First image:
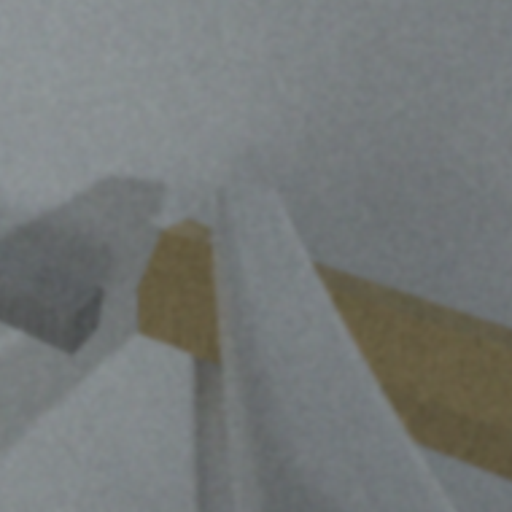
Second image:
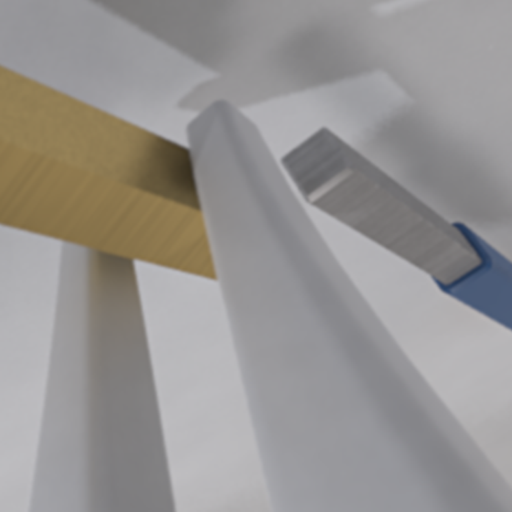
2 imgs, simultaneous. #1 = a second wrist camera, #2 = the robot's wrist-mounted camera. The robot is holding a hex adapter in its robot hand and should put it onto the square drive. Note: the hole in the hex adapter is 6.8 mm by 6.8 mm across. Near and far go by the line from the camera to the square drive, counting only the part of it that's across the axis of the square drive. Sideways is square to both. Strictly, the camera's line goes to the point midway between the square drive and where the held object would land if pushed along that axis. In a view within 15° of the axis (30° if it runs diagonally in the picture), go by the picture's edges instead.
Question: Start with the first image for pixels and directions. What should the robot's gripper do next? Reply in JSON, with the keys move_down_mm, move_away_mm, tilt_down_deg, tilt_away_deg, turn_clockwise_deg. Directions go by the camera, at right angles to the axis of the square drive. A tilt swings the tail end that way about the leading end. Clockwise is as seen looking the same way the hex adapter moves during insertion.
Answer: {"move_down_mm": 7.8, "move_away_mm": 8.6, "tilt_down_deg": 3, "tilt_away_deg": 2, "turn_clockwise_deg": 14}
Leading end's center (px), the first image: [160, 274]
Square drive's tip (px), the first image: [90, 322]
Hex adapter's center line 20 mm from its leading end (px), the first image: [347, 342]
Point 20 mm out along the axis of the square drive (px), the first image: [251, 395]
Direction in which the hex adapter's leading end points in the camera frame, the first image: [-0.89, -0.30, 0.35]
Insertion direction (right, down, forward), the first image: [-0.88, -0.35, 0.31]
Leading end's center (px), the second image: [204, 220]
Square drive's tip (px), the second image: [314, 163]
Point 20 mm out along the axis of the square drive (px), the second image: [229, 105]
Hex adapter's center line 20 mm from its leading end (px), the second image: [87, 180]
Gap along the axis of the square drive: 7.6 mm
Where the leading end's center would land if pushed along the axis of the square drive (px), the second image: [237, 236]
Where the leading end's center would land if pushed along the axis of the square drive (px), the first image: [96, 247]
